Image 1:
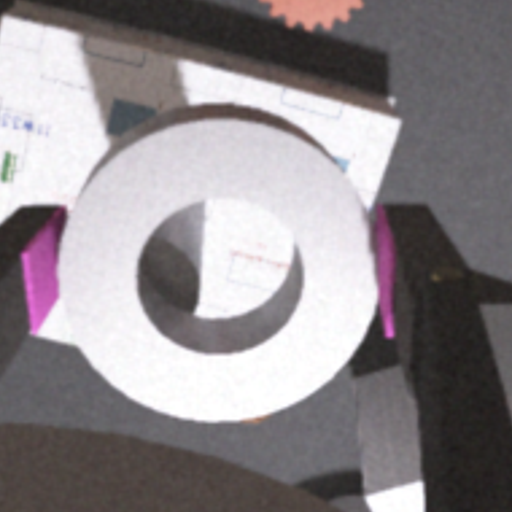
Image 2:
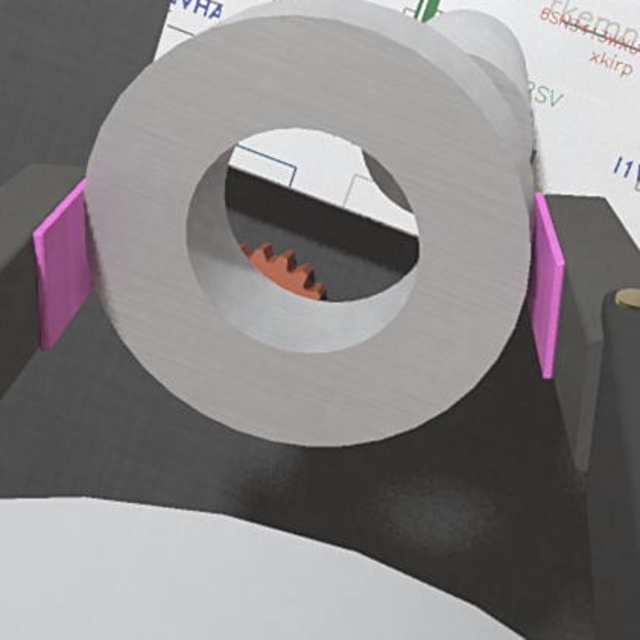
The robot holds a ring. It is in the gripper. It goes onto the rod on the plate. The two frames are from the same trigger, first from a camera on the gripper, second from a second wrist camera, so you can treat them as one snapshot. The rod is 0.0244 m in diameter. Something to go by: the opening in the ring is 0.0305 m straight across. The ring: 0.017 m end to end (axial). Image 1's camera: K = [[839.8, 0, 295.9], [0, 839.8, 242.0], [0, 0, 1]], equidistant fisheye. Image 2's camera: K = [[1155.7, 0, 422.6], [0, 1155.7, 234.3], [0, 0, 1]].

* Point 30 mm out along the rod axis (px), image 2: (432, 187)
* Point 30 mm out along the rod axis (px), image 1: (127, 367)
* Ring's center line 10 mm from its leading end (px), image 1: (218, 265)

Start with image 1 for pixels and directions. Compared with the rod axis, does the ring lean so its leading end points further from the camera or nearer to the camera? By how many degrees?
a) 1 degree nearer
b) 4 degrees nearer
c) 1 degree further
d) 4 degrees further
d

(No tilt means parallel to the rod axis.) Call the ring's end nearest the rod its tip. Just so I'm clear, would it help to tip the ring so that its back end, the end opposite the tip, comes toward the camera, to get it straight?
No

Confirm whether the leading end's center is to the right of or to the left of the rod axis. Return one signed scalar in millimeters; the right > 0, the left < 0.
13.9

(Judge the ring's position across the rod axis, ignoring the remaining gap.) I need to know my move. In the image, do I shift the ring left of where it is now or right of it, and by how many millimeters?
Left of it, 13.9 mm
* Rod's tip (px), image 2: (446, 137)
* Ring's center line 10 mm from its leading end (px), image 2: (313, 226)
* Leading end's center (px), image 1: (216, 247)
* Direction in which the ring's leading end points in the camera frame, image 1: [-0.13, -0.34, 0.93]
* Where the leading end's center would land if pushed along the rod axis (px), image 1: (217, 242)

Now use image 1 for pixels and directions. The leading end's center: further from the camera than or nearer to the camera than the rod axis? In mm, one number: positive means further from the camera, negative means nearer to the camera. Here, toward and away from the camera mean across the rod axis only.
-12.6

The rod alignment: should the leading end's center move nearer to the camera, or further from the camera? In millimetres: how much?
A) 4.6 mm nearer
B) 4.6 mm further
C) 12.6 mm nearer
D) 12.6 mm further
D
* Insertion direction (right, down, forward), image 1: [-0.08, -0.40, 0.91]
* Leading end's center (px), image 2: (328, 203)
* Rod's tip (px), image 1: (142, 289)
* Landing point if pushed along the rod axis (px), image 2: (331, 198)
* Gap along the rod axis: 2.6 mm

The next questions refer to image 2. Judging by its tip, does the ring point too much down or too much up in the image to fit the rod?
up

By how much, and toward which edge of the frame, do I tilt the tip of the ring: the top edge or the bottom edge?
4° toward the bottom edge
